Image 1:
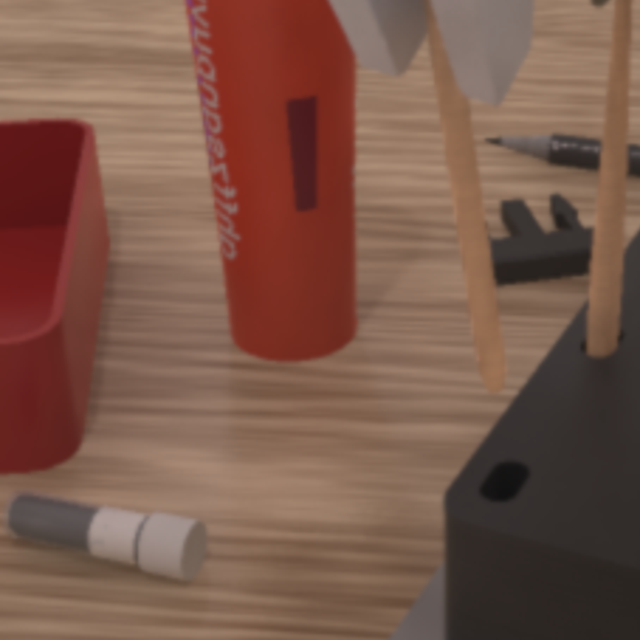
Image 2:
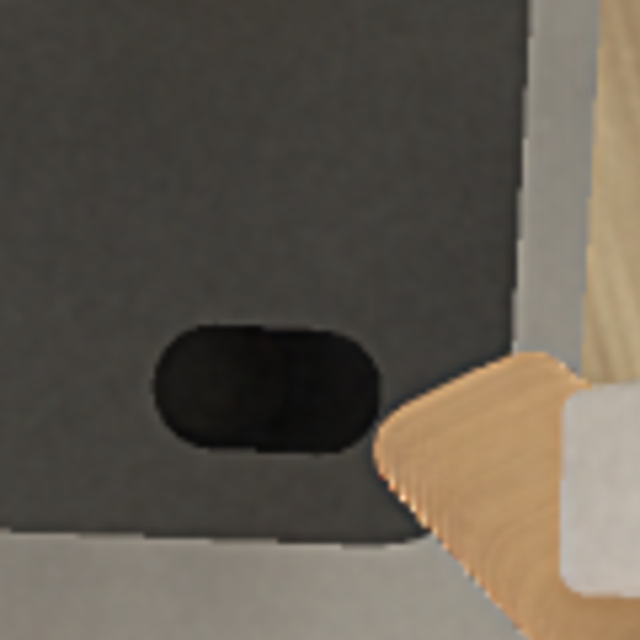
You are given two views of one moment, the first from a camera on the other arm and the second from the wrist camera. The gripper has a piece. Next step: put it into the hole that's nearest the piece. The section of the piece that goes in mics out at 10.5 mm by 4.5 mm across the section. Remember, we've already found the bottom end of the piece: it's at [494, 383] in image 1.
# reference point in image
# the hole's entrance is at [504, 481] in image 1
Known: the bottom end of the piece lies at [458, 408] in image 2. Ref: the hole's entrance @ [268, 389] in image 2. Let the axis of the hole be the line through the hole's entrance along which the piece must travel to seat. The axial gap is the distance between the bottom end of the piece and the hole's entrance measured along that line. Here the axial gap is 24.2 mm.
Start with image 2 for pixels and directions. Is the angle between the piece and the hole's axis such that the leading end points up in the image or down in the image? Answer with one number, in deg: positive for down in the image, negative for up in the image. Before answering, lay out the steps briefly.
Leading end at [458, 408]
10 mm back along its center line: [500, 446]
If it were straight, that would be at [500, 415]
The difference has a component of 31.5 px down in the image
At about 21.21 px/mm, that's 31.5 / 21.21 = 1.5 mm
Its rear end leans asin(1.5 / 10) = 9° that way, so its leading end points up in the image
Answer: -9
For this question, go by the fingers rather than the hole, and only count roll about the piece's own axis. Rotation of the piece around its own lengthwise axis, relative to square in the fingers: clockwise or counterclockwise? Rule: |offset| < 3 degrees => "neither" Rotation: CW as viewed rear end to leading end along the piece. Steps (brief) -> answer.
Across its leading end, its midline runs from [402, 435] to [513, 381]
Square in the fingers, that would run from [396, 405] to [518, 411]
So it's rolled about 29° counterclockwise
Answer: counterclockwise
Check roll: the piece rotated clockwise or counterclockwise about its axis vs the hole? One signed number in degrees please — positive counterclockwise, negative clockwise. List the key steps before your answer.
Across its leading end, its midline runs from [402, 435] to [513, 381]
Matched to the hole, that would run from [396, 405] to [518, 411]
So it's rolled about 29° counterclockwise
Answer: 29
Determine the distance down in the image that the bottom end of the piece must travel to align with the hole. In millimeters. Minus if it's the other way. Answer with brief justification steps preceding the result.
Leading end at [458, 408], hole at [268, 389]
Gap along the axis ≈ 24.2 mm
Pushed straight in, it lands at [372, 394]
Its miss has a component of 5.7 px down in the image
Scale that way ≈ 17.73 px/mm
Offset = 5.7 / 17.73 = 0.3 mm
Answer: -0.3
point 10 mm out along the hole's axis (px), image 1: [506, 435]
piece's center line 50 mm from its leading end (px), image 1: [452, 100]
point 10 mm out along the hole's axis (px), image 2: [295, 394]
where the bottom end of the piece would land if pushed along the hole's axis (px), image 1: [492, 499]
